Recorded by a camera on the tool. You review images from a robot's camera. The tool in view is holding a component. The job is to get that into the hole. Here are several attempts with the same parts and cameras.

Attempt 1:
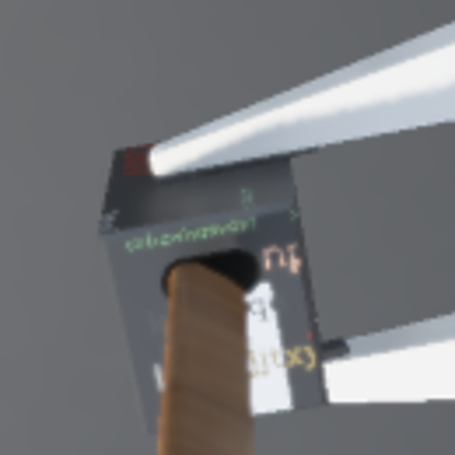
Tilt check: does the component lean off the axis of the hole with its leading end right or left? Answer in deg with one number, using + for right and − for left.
0
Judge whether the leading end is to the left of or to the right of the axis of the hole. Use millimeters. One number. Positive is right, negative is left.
-0.3
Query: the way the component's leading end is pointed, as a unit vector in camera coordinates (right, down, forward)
[0.00, -0.43, 0.90]

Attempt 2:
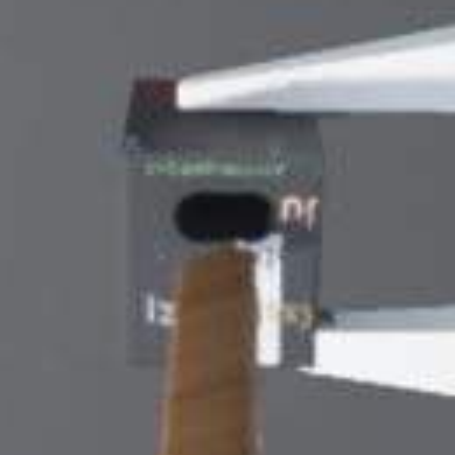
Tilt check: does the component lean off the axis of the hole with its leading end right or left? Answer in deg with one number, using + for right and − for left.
+1
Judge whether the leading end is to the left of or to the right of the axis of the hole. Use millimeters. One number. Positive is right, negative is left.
-1.1
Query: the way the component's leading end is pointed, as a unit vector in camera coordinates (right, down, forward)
[0.02, -0.46, 0.89]

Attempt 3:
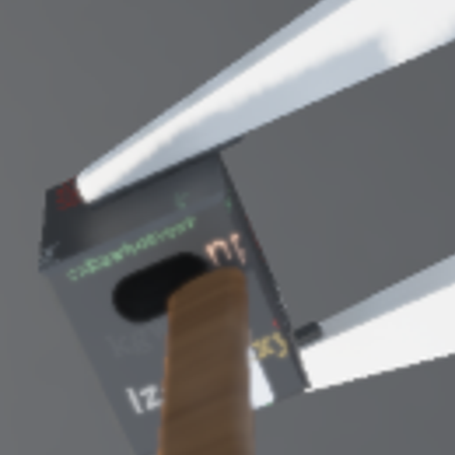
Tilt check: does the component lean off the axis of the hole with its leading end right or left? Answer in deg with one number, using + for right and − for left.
+4
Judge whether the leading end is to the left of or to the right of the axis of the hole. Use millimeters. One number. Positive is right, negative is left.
+6.3
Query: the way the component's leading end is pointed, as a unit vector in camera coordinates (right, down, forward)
[0.00, -0.43, 0.90]

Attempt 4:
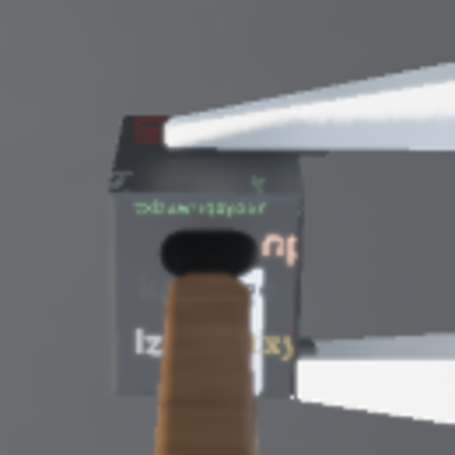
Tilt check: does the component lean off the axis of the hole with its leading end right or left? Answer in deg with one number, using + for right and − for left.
0
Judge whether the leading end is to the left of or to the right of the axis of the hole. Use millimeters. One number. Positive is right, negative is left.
0.0
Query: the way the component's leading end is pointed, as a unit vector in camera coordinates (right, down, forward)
[0.00, -0.43, 0.90]

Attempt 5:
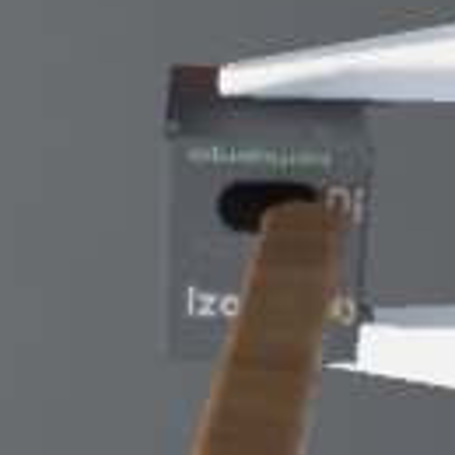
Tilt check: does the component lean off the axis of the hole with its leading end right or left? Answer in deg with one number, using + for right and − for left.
+9
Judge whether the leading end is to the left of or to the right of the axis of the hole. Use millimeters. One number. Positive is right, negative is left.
+5.1
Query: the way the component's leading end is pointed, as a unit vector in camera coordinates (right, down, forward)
[0.15, -0.53, 0.84]
